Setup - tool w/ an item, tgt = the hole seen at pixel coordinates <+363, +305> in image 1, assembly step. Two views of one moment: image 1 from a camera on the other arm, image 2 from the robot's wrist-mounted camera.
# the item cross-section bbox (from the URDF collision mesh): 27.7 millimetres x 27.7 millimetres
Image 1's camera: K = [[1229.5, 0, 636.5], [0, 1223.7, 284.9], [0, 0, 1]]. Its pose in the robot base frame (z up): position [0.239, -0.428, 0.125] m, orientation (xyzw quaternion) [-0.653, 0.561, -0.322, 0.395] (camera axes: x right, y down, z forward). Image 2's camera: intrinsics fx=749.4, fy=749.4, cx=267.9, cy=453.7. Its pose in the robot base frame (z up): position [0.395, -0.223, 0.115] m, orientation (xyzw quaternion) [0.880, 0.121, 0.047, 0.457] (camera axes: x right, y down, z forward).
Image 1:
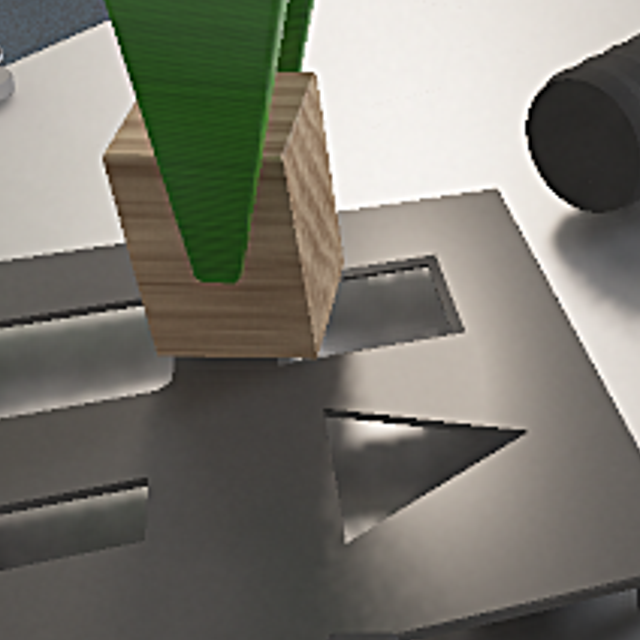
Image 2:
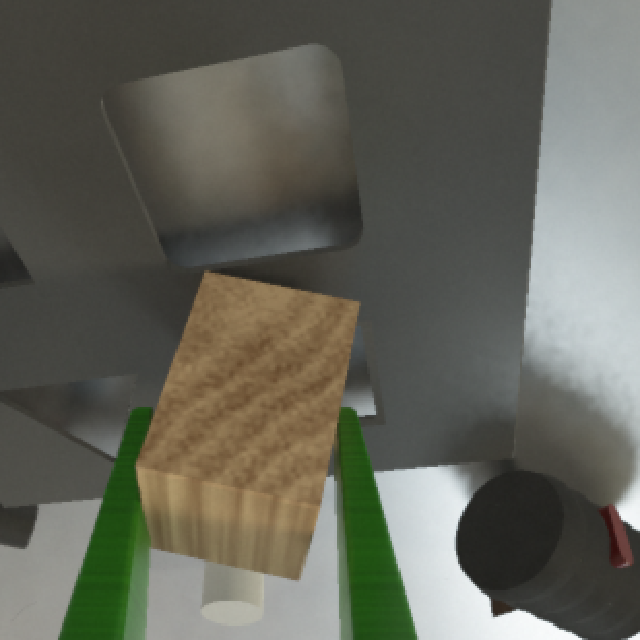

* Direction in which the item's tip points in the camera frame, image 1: [-0.03, 0.78, 0.62]
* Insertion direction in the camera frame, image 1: [0.02, 0.88, 0.48]
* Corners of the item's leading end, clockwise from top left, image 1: (201, 263), (341, 265), (315, 358), (161, 356)

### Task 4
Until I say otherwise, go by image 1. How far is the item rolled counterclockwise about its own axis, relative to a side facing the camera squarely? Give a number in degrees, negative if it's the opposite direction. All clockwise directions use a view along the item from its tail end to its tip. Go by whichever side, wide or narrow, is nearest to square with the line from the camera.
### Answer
-20
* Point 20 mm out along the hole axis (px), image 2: (300, 463)
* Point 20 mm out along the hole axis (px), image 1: (348, 210)

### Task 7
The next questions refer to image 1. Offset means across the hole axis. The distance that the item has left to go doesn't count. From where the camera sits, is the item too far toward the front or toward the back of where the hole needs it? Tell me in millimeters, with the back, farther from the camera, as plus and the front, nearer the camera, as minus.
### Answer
-1.2 mm

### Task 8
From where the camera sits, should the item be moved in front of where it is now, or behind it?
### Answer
behind
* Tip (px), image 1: (255, 308)
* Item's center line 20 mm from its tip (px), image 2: (254, 420)
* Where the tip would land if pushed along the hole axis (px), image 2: (277, 323)

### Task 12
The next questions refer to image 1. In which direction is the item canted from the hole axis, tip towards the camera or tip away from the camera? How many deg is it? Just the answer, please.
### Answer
10° away

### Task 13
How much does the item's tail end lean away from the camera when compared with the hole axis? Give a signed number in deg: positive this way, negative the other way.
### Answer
-10

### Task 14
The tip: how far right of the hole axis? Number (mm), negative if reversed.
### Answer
-19.2

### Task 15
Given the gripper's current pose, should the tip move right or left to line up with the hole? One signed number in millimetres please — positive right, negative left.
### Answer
19.2
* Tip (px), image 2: (276, 337)
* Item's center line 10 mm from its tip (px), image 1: (247, 266)
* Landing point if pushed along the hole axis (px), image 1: (259, 326)

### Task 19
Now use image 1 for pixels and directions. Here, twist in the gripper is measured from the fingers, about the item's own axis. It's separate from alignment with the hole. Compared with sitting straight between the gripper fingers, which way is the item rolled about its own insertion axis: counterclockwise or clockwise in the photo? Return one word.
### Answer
clockwise

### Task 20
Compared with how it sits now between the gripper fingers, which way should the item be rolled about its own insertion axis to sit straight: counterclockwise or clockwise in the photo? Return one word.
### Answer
counterclockwise
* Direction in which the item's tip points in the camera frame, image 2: [0.20, -0.82, 0.53]

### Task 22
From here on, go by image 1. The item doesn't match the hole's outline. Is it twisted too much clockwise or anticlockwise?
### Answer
clockwise

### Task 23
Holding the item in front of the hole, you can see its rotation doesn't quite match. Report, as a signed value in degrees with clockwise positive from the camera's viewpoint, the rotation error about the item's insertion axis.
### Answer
+17 degrees
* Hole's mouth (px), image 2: (300, 386)
